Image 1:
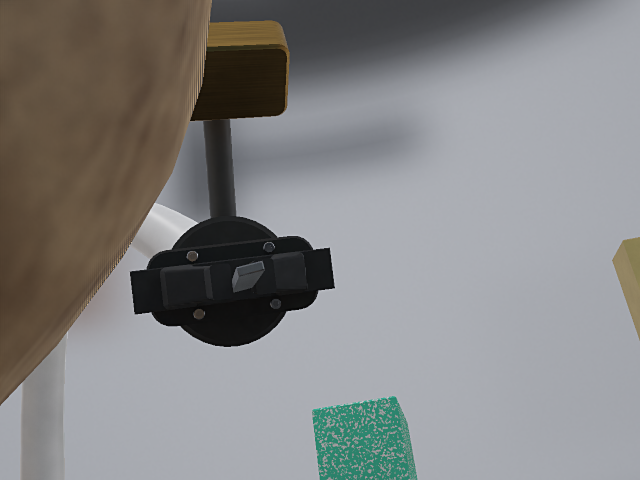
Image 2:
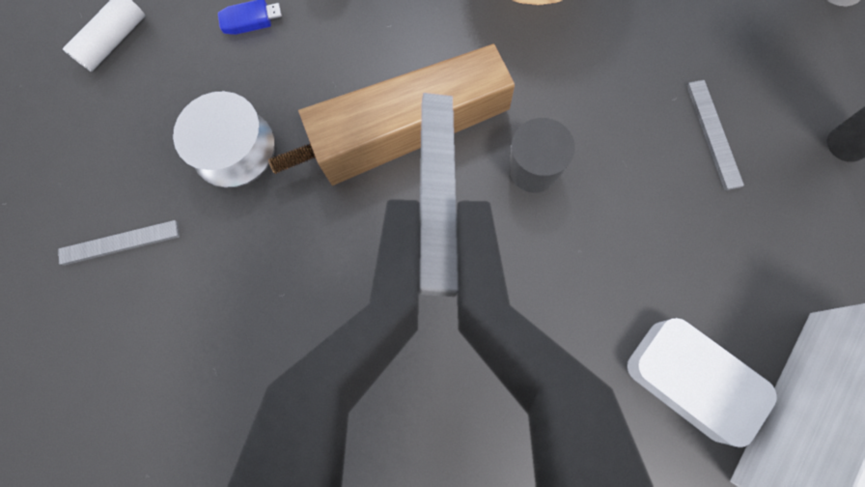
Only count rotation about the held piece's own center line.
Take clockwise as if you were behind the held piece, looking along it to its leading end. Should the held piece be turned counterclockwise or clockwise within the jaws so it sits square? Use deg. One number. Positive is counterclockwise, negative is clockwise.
8
